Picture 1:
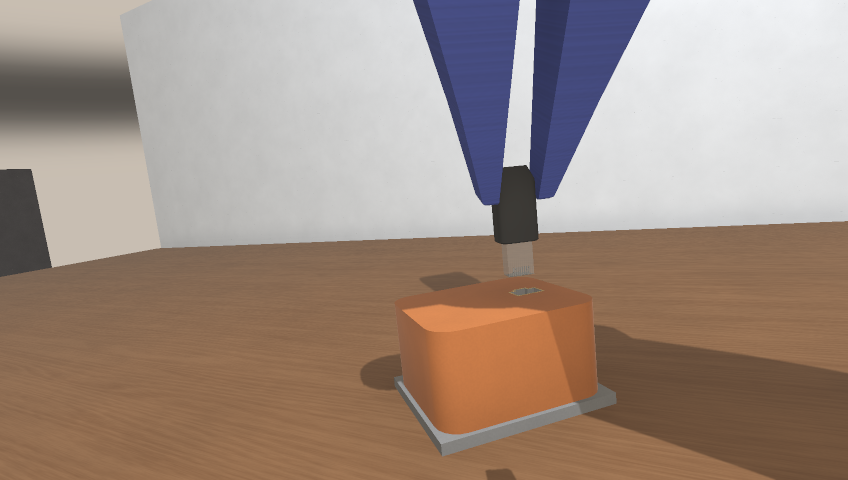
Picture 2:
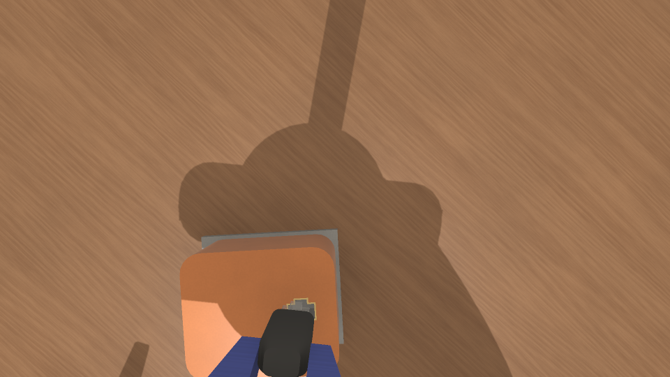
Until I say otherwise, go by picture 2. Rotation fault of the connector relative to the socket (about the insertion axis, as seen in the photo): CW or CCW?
CW
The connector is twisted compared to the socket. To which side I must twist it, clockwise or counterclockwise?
Counterclockwise
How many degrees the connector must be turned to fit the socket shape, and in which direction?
9° counterclockwise
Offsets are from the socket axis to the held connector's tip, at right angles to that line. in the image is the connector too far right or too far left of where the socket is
too far left
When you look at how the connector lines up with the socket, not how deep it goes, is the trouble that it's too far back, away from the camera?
No
